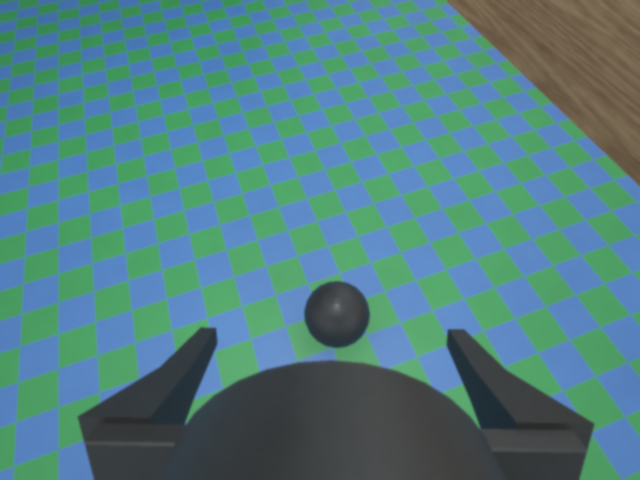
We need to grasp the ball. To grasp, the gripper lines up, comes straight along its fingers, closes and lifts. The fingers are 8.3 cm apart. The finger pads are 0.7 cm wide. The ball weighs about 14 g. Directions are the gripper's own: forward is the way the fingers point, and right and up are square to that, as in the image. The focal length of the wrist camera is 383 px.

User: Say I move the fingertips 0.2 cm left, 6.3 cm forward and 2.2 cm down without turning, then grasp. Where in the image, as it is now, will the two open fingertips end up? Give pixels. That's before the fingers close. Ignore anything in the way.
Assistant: [250, 305] and [405, 306]

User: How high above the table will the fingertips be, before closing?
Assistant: 2.2 cm

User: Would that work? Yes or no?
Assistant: Yes

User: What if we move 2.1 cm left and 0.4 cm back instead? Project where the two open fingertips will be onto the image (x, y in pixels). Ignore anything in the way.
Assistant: [154, 340] and [389, 342]

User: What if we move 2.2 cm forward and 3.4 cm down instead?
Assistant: [238, 373] and [425, 375]

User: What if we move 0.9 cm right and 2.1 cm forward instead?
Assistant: [253, 307] and [455, 308]
